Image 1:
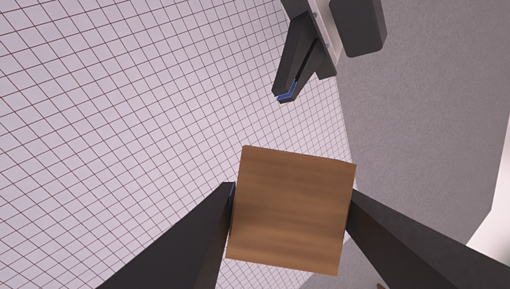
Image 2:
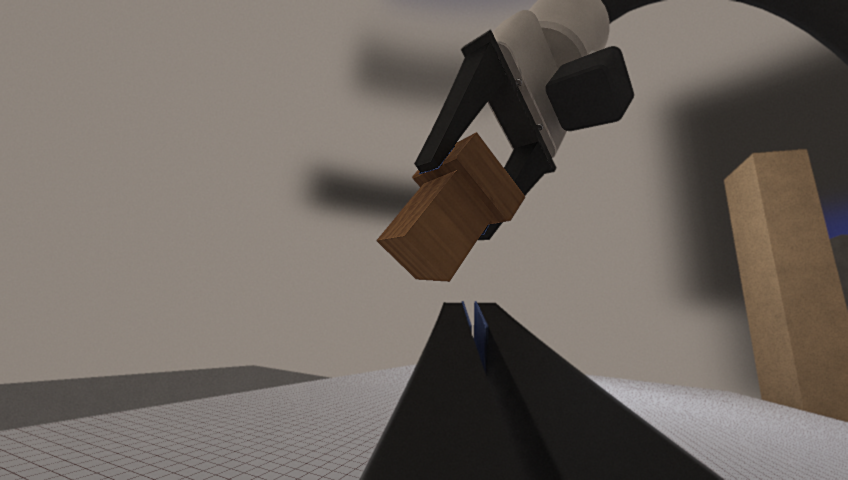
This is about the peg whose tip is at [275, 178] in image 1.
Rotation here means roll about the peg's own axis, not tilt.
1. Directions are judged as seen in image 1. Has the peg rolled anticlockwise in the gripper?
No
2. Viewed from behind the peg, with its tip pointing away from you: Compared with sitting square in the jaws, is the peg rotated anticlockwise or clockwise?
Clockwise
